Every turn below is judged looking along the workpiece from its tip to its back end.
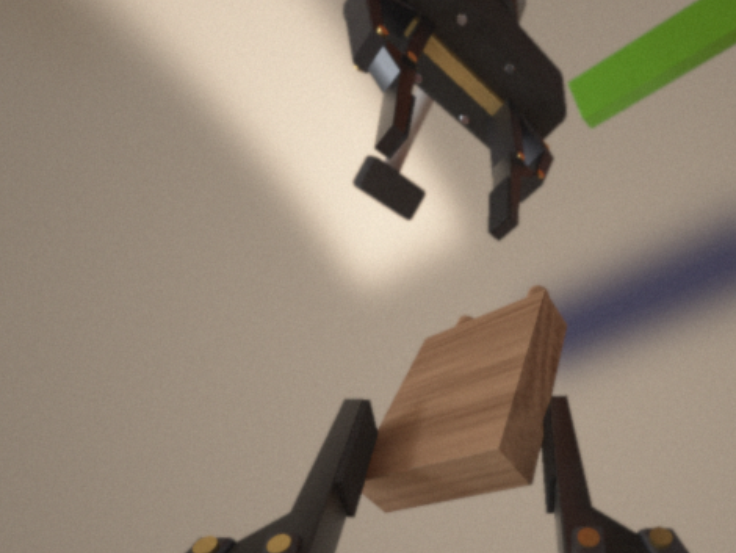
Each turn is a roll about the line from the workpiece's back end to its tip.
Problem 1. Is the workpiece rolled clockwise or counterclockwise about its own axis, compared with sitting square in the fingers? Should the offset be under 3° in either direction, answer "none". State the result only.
Clockwise
